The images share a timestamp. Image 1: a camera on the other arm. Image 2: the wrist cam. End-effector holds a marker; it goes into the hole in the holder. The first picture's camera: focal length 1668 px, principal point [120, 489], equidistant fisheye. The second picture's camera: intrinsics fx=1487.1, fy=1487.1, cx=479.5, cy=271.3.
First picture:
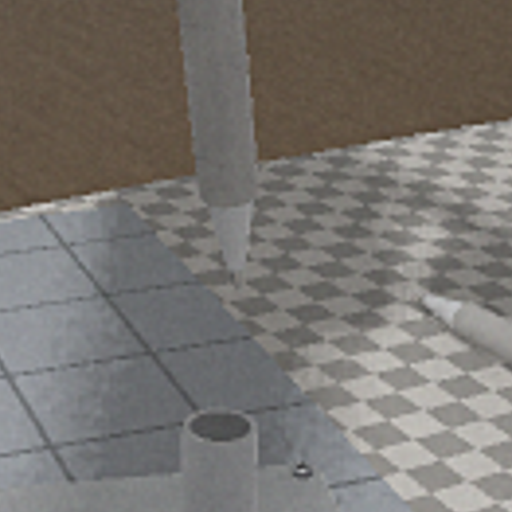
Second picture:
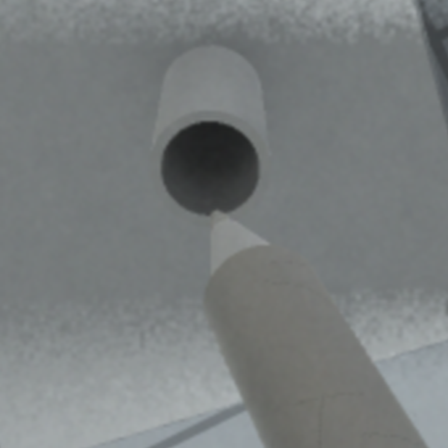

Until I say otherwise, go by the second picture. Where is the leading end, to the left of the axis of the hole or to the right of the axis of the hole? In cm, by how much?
0.09 cm right

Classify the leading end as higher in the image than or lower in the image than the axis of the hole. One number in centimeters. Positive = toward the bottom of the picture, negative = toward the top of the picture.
-0.30

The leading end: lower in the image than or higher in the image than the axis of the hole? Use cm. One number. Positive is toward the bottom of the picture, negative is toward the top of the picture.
-0.30

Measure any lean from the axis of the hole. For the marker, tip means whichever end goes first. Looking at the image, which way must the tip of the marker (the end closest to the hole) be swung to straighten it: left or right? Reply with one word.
right

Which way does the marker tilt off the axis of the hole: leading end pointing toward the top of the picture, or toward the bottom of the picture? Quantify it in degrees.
5° up

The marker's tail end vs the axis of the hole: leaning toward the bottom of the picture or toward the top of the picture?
Down
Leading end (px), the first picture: [238, 290]
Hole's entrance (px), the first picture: [220, 426]
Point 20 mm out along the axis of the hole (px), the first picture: [222, 338]
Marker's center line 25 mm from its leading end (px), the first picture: [227, 181]
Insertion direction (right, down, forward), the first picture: [0.01, 0.86, 0.52]
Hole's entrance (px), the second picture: [210, 168]
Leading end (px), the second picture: [216, 214]
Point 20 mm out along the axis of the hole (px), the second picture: [209, 213]
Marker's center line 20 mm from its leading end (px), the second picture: [256, 288]
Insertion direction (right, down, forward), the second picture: [-0.16, -0.32, 0.93]
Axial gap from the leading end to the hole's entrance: 3.09 cm
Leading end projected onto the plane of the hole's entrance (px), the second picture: [216, 145]
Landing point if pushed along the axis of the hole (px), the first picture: [235, 429]
